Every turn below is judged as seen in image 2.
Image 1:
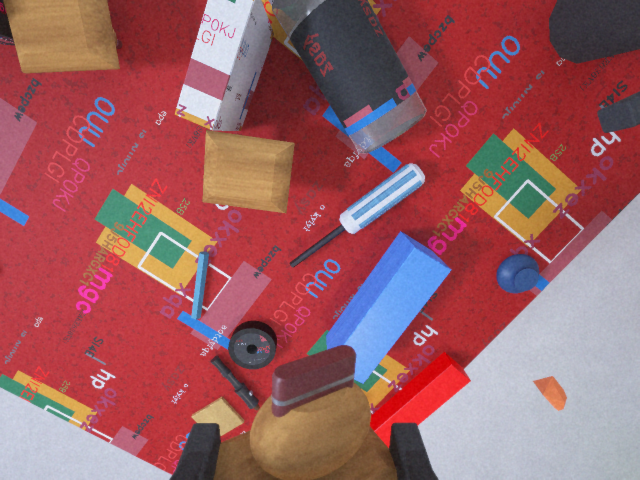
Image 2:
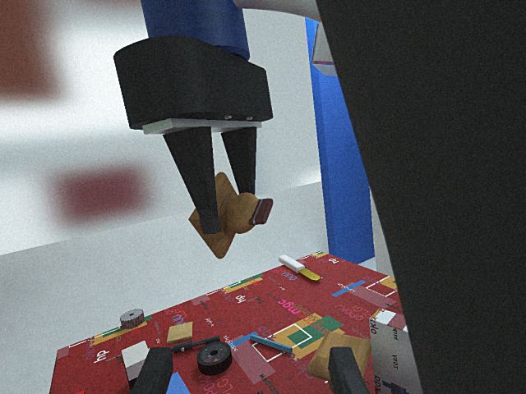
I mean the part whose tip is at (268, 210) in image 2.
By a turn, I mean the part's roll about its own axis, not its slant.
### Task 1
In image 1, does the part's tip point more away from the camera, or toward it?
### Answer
toward

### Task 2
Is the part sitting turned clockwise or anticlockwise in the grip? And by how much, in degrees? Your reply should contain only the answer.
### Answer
anticlockwise, 30°
